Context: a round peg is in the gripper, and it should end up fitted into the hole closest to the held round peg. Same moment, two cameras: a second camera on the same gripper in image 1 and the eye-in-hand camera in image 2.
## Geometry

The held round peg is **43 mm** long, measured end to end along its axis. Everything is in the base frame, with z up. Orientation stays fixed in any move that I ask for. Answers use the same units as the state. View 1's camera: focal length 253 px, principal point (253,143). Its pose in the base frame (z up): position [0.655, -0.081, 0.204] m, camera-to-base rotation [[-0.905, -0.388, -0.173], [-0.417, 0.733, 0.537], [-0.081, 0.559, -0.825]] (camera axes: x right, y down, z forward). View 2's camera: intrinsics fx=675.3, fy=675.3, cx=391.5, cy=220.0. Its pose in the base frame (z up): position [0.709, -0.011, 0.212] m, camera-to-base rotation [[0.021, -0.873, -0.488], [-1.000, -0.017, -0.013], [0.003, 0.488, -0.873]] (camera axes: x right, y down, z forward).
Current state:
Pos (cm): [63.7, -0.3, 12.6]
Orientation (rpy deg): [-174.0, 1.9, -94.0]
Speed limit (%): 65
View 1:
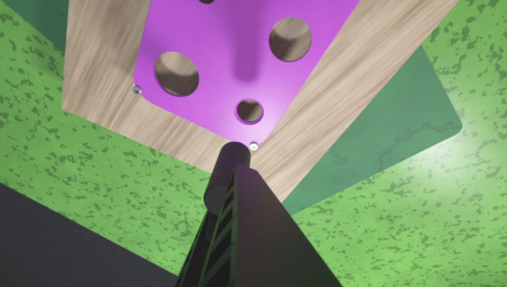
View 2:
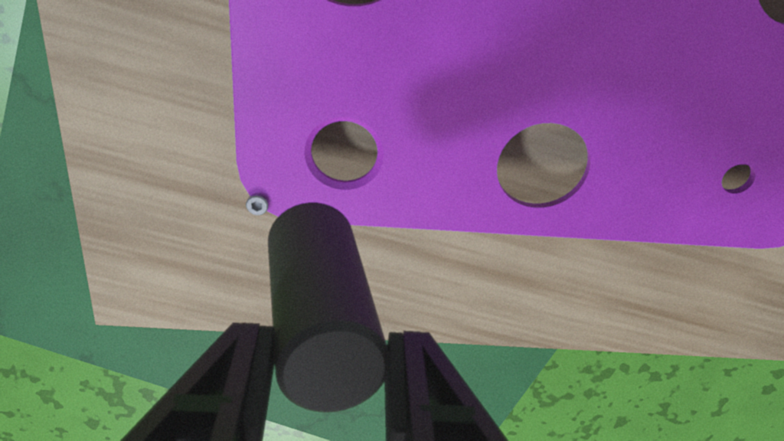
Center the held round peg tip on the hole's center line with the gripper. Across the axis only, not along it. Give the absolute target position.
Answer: [63.6, -0.7, 12.6]
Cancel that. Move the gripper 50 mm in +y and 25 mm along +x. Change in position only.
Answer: [2.5, 5.0, 0.0]
